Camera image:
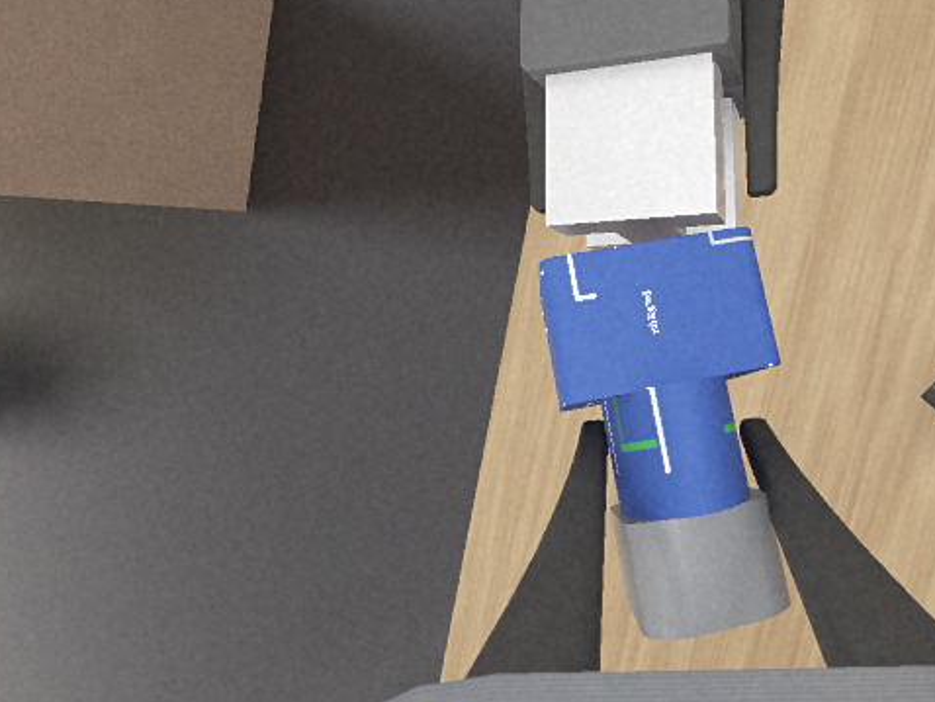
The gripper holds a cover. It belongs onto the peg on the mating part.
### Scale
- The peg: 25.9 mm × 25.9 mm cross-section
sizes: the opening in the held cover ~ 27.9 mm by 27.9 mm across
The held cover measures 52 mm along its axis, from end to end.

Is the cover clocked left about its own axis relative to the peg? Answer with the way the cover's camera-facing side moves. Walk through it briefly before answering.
Across its leading end, its midline runs from (539, 281) to (727, 250)
Matched to the peg, that would run from (547, 287) to (729, 241)
So it's rolled about 24° right
Answer: no
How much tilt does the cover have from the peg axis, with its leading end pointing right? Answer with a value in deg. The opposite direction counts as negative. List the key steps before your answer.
Leading end at (635, 265)
50 mm back along its center line: (699, 588)
If it were straight, that would be at (639, 590)
The difference has a component of 59.9 px right
At about 6.65 px/mm, that's 59.9 / 6.65 = 9.0 mm
Its back end leans asin(9.0 / 50) = 10° that way, so its leading end points left
Answer: -10
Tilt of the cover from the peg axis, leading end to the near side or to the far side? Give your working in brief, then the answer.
If it were straight, the cover would be seen about 81° from end-on
It's seen about 78° from end-on
Its back end leans 81 - 78 = 3° to the near side, so its leading end points to the far side
Answer: far side
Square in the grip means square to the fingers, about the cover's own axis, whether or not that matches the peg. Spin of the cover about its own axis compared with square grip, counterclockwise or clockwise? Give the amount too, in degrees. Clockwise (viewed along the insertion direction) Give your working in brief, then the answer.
Across its leading end, its midline runs from (539, 281) to (727, 250)
Square in the fingers, that would run from (539, 283) to (729, 248)
So it's rolled about 6° clockwise
Answer: 6 deg clockwise
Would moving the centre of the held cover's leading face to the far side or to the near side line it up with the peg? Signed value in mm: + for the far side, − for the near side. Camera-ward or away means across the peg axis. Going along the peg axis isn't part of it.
0.5
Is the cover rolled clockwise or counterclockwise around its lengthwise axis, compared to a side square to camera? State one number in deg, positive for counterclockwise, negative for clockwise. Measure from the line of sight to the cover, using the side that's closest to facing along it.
-9
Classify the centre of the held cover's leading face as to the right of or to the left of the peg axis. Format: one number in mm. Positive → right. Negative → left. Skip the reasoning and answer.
-2.7
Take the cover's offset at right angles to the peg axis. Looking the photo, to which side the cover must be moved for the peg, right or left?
Right
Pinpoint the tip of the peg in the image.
(651, 236)
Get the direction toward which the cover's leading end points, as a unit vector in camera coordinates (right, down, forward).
[-0.19, -0.97, 0.17]
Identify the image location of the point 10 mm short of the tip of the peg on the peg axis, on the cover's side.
(652, 297)
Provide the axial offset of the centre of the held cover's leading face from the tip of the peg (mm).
4.9
